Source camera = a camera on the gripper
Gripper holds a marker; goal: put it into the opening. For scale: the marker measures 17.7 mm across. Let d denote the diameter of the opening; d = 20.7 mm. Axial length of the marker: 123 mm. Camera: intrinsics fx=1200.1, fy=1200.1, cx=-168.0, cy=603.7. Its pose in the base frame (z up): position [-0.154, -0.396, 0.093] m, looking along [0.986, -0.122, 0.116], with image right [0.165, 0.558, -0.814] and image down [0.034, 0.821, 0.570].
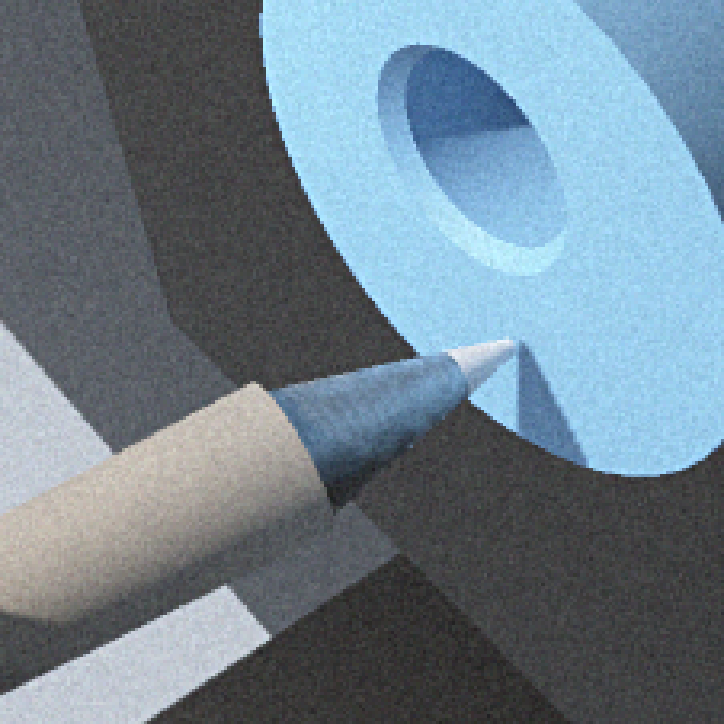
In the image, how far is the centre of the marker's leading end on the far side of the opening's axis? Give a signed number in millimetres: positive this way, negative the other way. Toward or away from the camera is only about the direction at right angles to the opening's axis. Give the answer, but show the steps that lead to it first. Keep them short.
Leading end at (511, 346), opening at (465, 163)
Gap along the axis ≈ 1.2 mm
Pushed straight in, it lands at (521, 339)
Its miss has a component of 61.3 px to the far side
Scale that way ≈ 5.17 px/mm
Offset = 61.3 / 5.17 = 11.9 mm
So: +11.9
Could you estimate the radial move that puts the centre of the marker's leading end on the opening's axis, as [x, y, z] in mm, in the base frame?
[-12.7, -16.2, 0.0]
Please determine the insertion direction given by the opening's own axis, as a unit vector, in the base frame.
[0.00, 0.00, -1.00]
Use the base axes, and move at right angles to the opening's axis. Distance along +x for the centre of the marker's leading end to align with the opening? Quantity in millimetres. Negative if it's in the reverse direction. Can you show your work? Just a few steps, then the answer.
Move toward the bottom of the picture ≈ -16.8 mm, along [0.05, 1.00, 0.00]
Move to the far side ≈ -11.9 mm, along [1.00, -0.05, 0.00]
x: -16.8 × 0.05 + -11.9 × 1.0 = -12.7 mm
So: -12.7
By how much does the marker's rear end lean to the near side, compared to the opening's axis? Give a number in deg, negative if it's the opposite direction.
-4
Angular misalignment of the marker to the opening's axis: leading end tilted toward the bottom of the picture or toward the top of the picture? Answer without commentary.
Down
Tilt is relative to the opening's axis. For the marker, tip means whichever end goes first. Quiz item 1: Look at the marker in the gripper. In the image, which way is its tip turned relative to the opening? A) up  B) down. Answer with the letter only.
B
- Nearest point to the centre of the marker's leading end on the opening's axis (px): (454, 171)
